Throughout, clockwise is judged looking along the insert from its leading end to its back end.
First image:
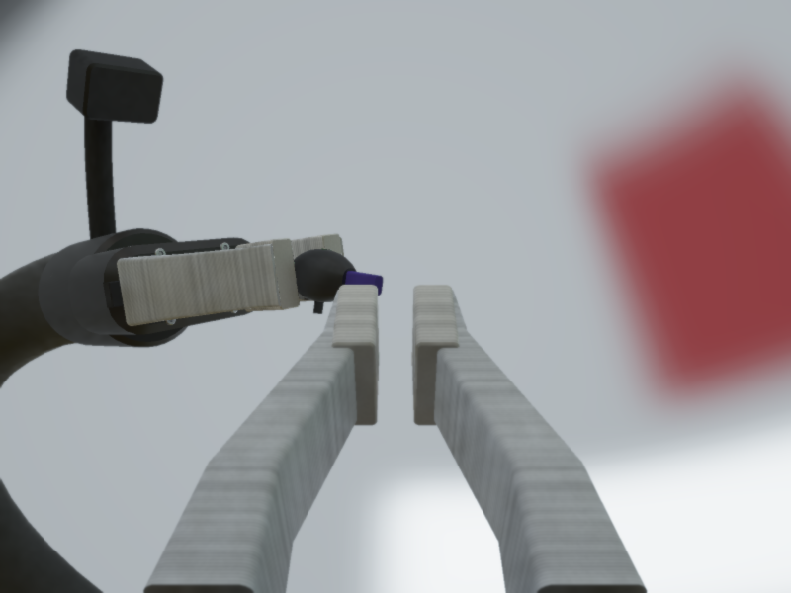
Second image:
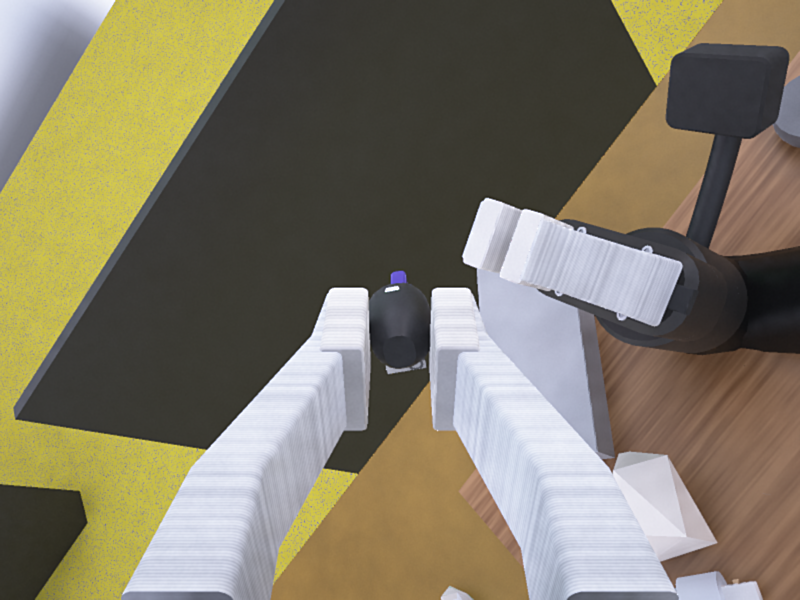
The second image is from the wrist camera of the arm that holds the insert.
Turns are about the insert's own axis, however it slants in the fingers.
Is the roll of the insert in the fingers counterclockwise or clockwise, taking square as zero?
clockwise
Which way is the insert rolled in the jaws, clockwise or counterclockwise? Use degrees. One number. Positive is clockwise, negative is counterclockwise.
+11
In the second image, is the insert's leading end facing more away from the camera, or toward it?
away
